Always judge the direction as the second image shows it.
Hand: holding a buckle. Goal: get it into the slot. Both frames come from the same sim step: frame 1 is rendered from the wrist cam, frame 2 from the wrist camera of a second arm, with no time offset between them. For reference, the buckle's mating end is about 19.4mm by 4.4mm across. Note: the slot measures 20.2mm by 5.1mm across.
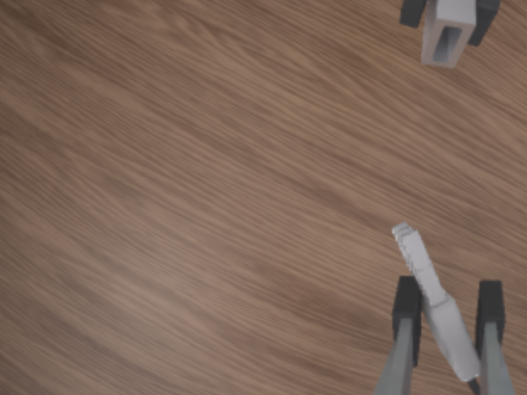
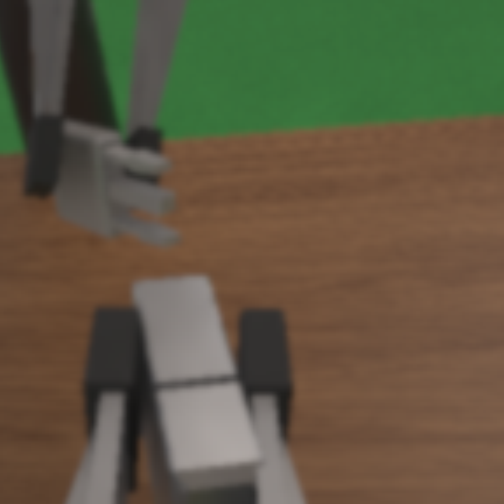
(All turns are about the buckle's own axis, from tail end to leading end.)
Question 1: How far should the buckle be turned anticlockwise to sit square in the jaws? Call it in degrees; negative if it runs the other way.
-19
